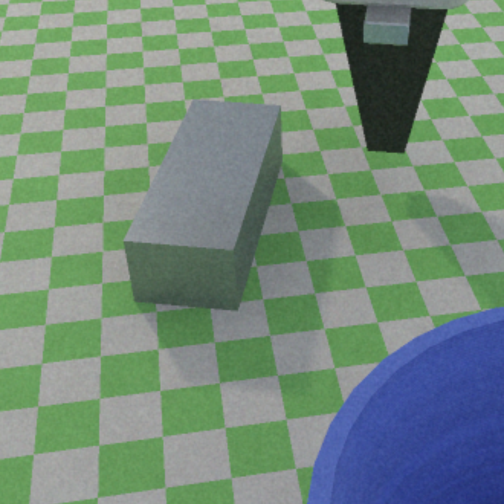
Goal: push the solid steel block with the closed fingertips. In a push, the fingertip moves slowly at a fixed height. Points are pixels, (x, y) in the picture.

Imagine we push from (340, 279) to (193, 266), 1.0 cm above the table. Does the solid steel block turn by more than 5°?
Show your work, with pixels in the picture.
In the picture, it goes mostly left.
The center of mass is at (213, 195). Projected to the push's height, it's at (213, 200).
The push's line passes below the center of mass.
Pushing left, below the center of mass, turns it clockwise.
Answer: Yes.
